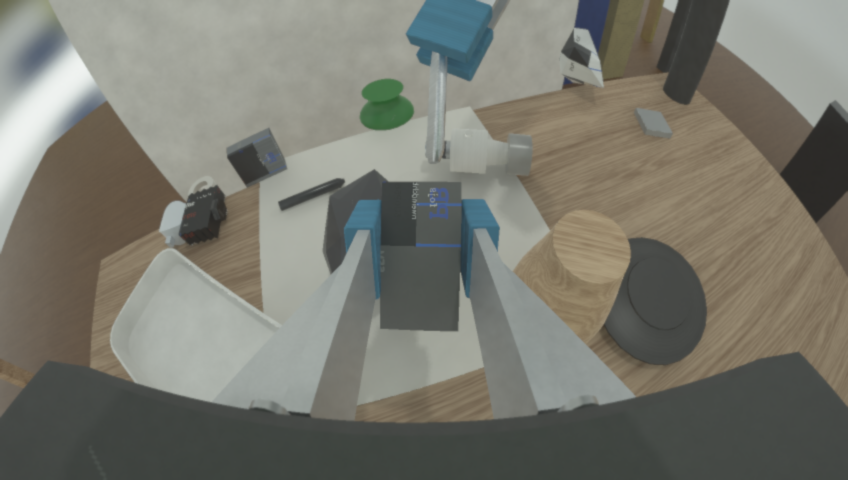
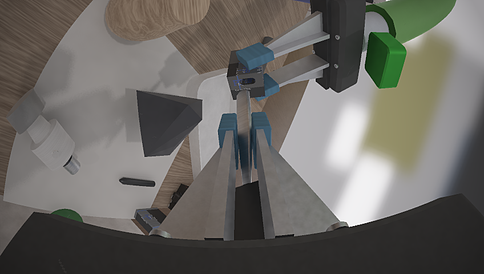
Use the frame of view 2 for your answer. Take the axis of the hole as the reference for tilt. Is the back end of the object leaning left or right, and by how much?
Right, 3°

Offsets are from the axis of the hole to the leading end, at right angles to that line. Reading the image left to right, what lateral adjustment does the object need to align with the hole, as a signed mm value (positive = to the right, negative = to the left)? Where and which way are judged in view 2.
+4 mm

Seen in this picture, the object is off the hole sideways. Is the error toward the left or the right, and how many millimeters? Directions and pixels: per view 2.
Toward the left, 4 mm

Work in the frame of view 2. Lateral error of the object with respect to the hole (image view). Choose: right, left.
Left

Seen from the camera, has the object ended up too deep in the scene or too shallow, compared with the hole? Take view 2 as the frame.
Too deep

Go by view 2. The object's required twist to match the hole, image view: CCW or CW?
CW

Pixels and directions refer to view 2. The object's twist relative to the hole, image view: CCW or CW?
CCW

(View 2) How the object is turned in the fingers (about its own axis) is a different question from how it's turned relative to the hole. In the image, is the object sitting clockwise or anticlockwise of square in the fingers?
anticlockwise

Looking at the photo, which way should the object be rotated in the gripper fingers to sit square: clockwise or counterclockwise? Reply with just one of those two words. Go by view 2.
clockwise

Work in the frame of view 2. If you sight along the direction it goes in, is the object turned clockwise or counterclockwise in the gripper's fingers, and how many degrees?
Counterclockwise, 31 degrees

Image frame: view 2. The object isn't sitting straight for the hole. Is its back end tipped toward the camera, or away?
Toward

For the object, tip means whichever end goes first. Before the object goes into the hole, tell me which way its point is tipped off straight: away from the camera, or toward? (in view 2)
Away

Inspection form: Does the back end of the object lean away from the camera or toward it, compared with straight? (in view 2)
The back end leans 3° toward the camera.
